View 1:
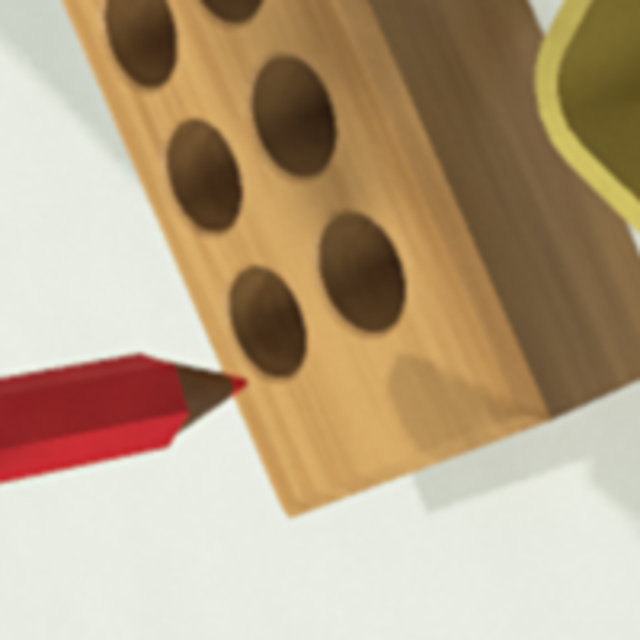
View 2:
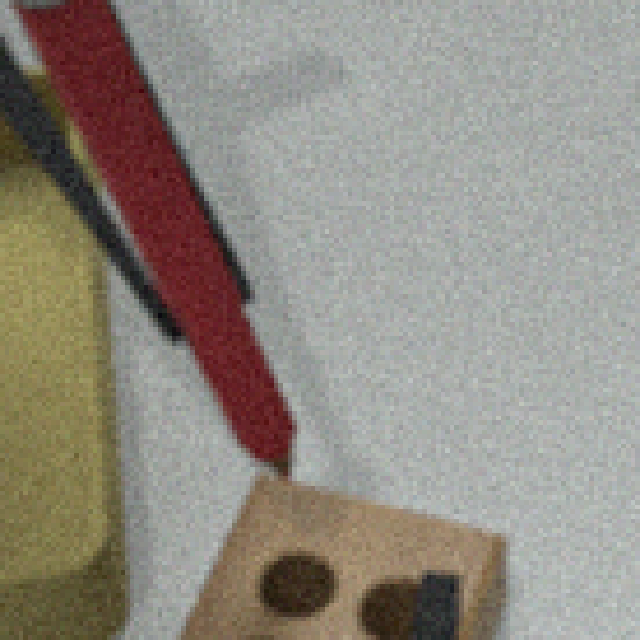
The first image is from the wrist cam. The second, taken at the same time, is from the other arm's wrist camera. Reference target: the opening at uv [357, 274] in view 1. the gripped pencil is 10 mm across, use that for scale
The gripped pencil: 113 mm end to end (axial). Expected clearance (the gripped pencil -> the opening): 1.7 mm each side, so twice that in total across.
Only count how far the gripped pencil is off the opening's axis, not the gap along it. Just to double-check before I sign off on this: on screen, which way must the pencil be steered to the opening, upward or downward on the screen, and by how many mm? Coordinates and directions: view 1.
Upward, 6.2 mm
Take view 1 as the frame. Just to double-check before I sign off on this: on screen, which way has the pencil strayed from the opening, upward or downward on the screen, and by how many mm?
Downward, 6.2 mm
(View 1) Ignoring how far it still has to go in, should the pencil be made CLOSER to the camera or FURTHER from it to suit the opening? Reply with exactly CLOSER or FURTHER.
FURTHER
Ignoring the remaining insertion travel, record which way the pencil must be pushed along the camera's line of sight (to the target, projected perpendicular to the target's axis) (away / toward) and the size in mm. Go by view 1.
Away, 2.1 mm
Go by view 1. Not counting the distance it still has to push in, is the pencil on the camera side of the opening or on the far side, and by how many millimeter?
On the camera side, 2.1 mm.
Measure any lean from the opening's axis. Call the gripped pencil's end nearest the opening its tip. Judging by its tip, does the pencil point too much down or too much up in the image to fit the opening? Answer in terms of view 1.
down
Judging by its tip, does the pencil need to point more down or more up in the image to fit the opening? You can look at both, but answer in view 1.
up
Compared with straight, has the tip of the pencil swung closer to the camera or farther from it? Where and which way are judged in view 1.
farther
